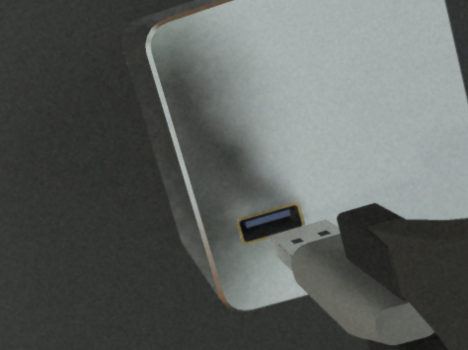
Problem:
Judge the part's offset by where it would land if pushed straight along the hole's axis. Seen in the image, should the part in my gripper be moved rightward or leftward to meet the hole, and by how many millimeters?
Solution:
Leftward, 3.6 mm
